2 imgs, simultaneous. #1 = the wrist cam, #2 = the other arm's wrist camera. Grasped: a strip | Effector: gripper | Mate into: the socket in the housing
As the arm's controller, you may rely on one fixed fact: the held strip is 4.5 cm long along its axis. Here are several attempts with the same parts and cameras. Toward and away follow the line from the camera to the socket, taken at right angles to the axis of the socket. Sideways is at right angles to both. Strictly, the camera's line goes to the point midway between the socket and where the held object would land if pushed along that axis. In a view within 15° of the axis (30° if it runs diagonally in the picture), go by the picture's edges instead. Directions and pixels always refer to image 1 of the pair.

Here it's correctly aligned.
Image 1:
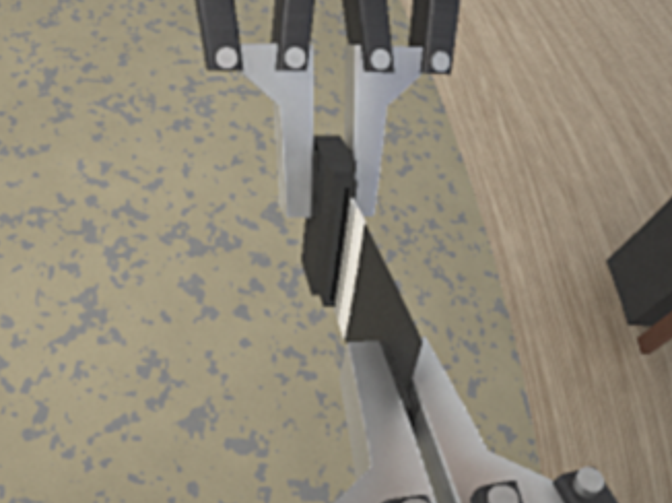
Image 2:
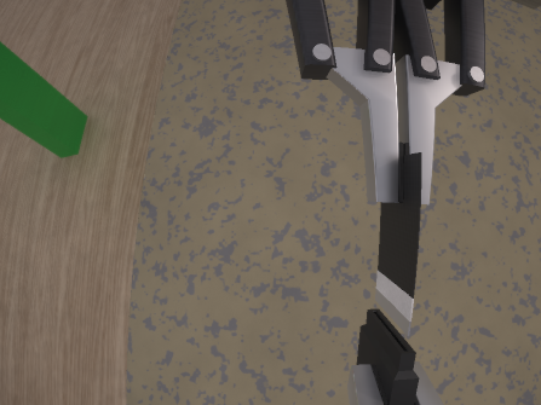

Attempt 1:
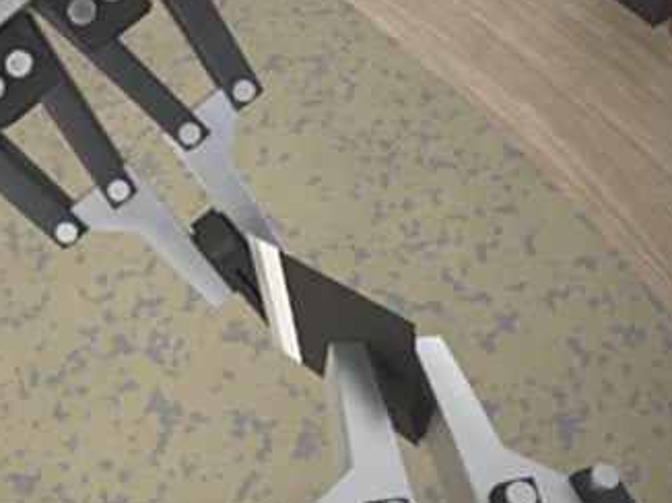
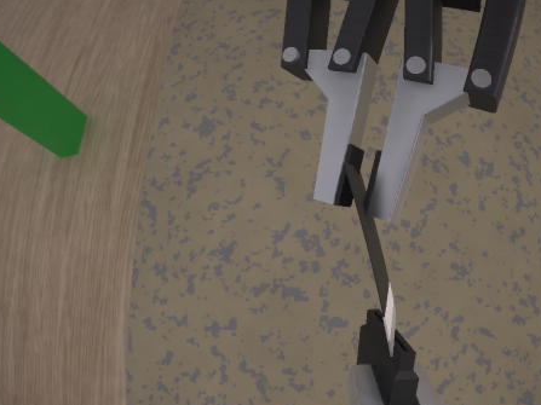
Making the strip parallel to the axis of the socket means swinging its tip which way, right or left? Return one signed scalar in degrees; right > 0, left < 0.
17
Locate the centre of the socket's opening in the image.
x=271, y=311
